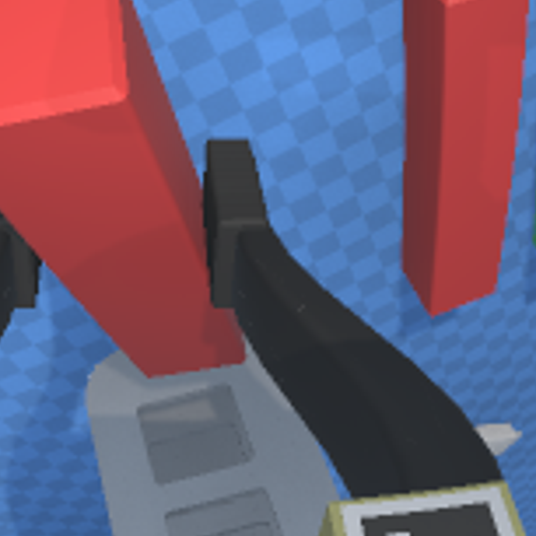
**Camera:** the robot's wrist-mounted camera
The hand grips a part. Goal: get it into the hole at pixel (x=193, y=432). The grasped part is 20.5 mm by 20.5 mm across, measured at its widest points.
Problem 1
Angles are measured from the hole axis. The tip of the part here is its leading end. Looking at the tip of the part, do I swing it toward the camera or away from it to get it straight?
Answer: Toward
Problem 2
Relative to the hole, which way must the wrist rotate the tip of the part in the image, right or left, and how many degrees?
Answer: Left, 7 degrees
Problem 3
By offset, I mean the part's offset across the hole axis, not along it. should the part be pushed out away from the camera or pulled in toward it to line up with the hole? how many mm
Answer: pulled in toward the camera, 11 mm
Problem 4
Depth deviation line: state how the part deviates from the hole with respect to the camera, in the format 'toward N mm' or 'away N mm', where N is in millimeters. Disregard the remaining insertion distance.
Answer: away 11 mm
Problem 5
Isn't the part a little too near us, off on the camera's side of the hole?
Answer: No
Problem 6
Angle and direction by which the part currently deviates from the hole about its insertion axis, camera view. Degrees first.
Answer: 10° clockwise
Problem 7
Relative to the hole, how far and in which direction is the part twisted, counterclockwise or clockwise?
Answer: It's twisted 10° clockwise.
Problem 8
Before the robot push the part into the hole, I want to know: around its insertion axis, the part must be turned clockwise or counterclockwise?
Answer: Counterclockwise
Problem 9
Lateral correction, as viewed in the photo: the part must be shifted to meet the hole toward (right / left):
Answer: Left
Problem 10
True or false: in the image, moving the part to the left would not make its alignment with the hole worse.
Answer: True
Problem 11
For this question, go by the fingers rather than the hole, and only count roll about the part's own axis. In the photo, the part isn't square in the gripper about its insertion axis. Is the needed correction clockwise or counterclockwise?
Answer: Clockwise
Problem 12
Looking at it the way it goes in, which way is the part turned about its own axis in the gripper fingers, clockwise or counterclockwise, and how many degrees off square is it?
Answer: 4° counterclockwise
